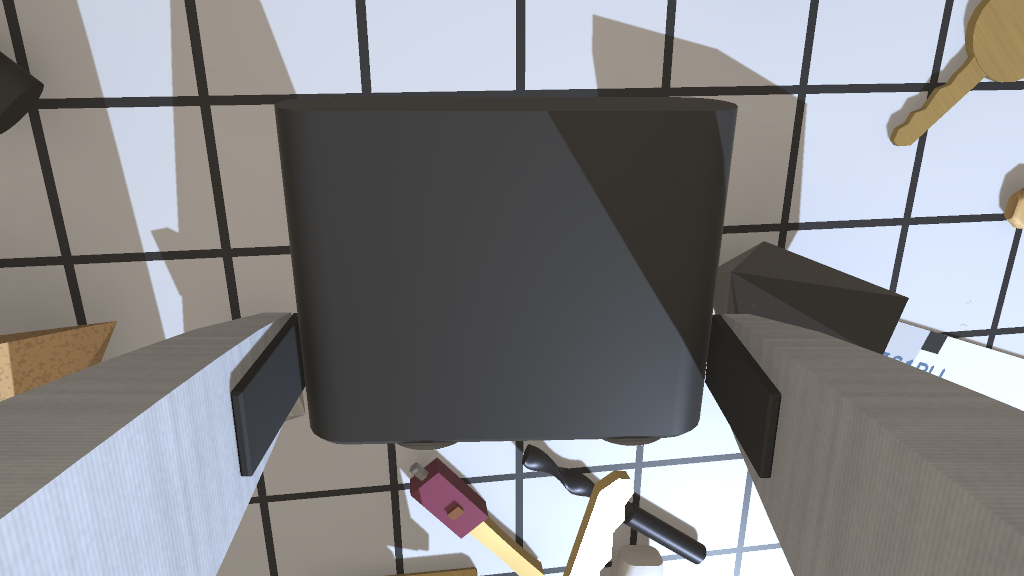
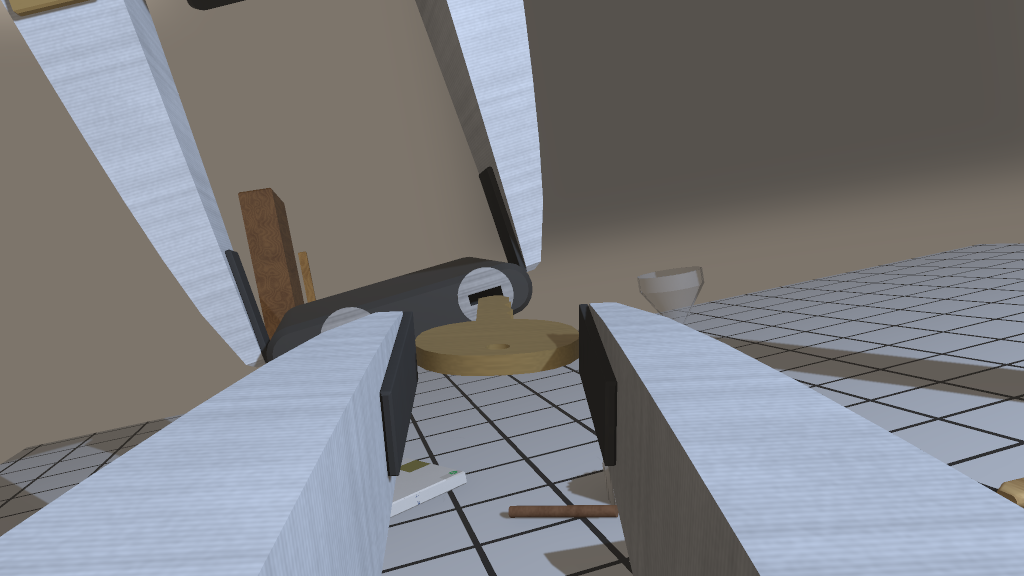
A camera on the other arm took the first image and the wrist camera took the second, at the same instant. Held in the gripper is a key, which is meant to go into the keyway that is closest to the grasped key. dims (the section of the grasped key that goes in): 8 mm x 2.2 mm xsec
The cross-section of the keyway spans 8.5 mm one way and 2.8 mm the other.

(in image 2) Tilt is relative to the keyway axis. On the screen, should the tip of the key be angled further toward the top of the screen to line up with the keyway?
No

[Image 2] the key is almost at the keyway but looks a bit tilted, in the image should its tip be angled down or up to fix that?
its tip should be angled down.

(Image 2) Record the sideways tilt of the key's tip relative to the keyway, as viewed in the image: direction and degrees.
Right, 12.3°

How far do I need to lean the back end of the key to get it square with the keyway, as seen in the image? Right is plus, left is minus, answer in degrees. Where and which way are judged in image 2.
12.3°

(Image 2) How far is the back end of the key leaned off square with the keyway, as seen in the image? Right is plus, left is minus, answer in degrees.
-12.3°

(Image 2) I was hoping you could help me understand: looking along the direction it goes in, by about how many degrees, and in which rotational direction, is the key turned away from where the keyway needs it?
12.8° clockwise

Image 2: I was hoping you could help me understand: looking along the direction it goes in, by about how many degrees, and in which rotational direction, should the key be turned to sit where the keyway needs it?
12.8° counterclockwise
